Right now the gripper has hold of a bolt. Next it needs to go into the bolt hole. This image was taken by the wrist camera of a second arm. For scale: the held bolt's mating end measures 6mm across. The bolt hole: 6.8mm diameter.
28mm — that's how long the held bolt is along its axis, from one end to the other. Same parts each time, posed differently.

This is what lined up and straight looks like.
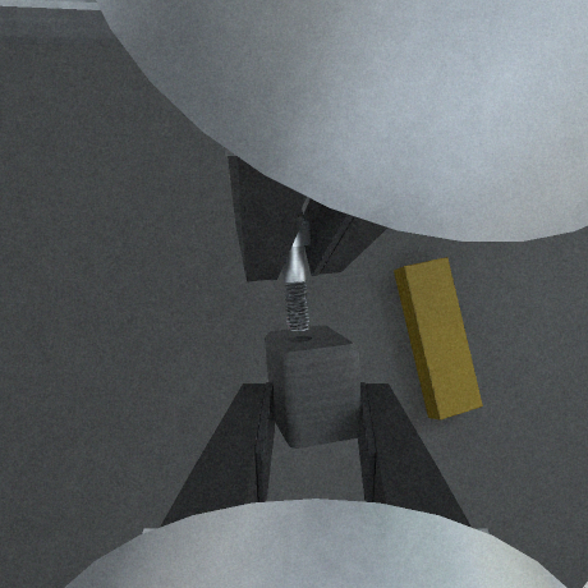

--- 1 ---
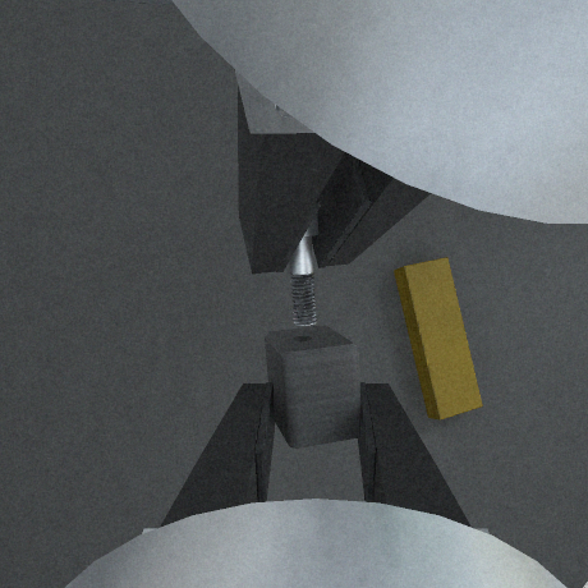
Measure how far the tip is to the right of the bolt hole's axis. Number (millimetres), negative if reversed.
1.8
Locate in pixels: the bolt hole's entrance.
(299, 339)
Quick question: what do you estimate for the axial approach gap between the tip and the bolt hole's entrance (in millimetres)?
5.4

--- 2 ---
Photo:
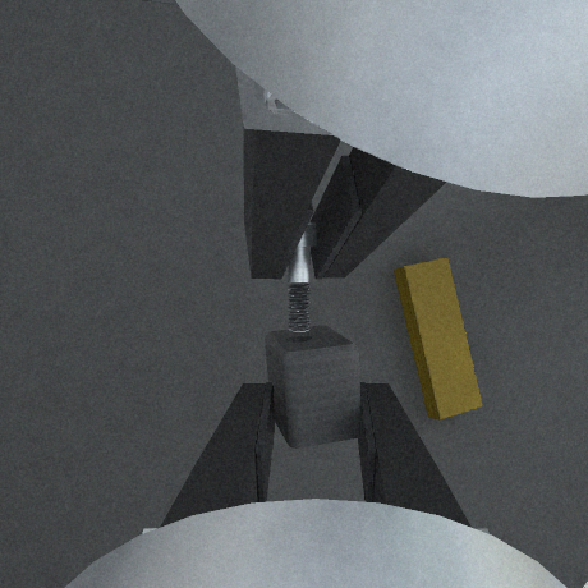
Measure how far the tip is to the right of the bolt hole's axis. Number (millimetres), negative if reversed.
0.1
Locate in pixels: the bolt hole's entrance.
(299, 339)
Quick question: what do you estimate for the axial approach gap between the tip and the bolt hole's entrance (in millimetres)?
2.2

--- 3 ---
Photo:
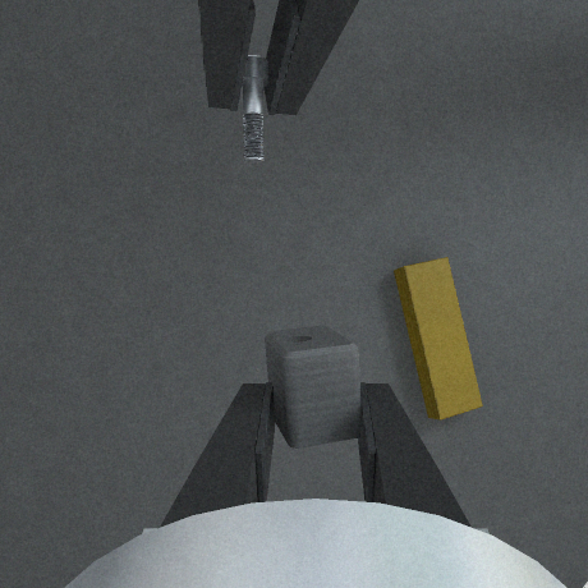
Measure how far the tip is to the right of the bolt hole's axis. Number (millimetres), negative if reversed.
-8.7
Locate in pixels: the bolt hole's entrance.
(299, 339)
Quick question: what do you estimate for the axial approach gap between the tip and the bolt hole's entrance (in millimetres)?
47.6

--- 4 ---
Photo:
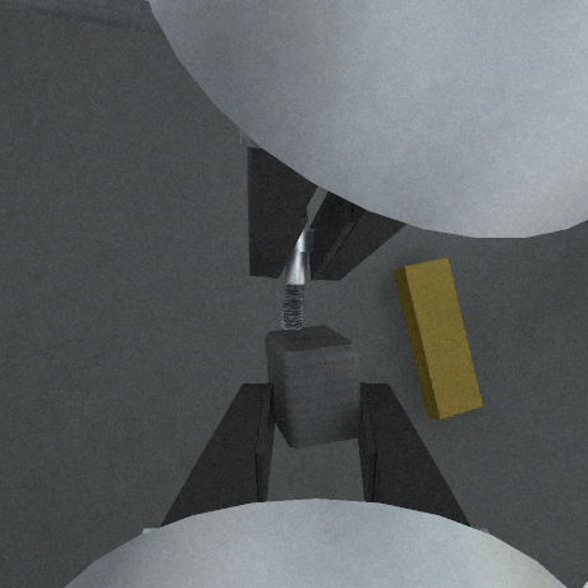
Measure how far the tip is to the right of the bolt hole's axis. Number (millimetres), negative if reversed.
-2.0
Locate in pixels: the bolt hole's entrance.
(299, 339)
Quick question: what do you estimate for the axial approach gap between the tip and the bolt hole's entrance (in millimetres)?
0.9

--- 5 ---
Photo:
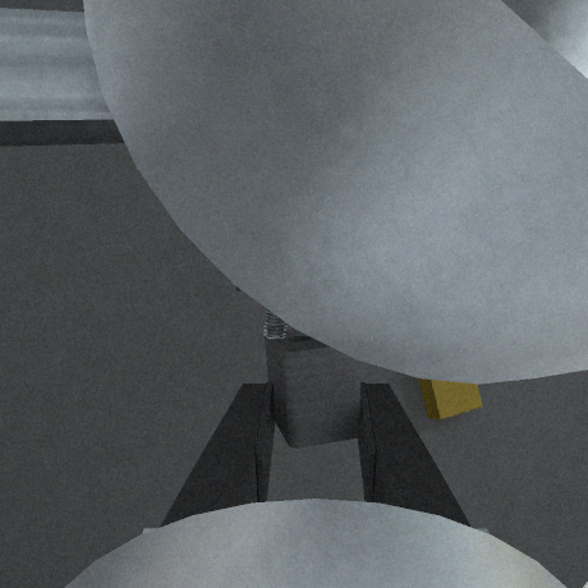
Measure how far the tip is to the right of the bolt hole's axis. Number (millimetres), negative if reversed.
-6.4
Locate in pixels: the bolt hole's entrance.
(299, 339)
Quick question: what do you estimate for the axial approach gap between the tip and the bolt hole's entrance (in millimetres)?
1.5

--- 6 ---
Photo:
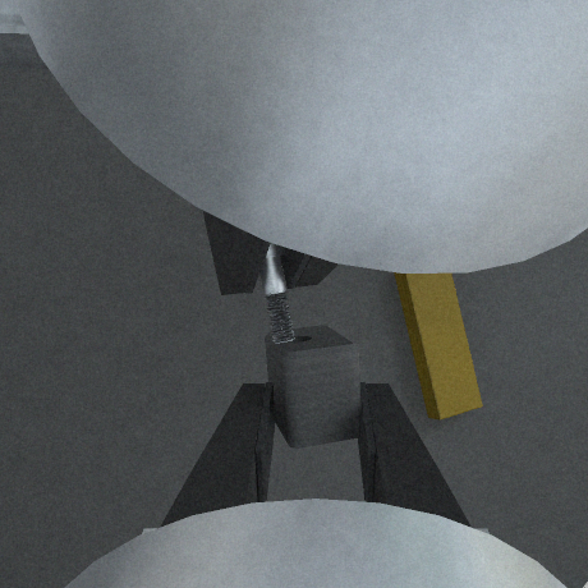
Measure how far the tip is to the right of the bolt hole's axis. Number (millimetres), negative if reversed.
-3.9
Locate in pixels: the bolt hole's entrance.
(299, 339)
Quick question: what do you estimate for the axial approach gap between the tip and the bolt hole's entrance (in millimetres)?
0.5

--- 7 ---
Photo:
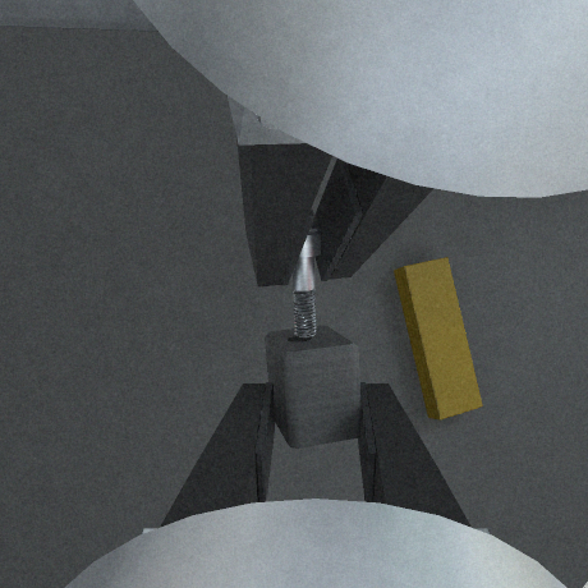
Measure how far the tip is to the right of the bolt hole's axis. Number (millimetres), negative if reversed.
1.7
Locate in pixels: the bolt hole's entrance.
(299, 339)
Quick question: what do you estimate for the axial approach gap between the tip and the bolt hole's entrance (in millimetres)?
0.4
